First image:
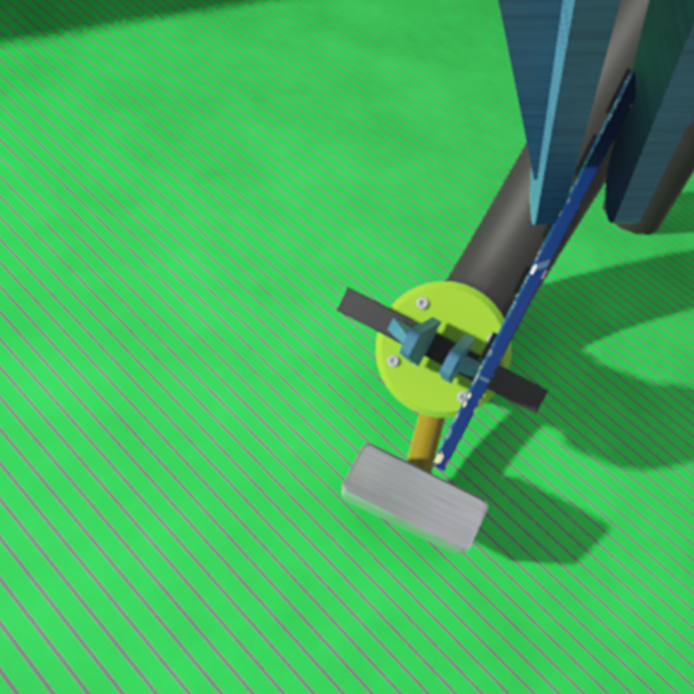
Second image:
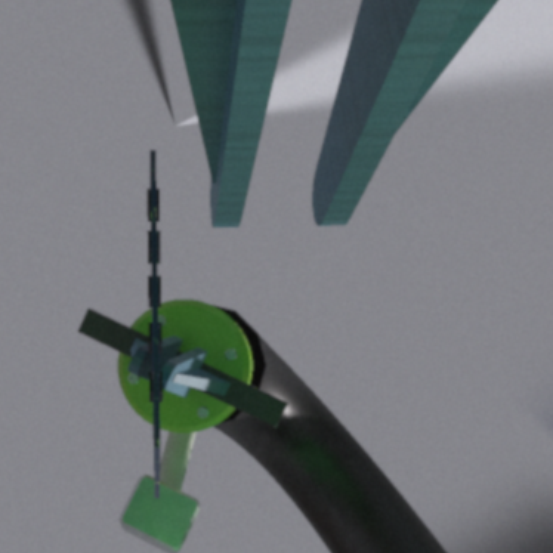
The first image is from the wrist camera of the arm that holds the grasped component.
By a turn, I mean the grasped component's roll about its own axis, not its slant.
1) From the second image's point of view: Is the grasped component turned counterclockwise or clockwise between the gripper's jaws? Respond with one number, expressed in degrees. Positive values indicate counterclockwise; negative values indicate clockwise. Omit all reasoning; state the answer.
28
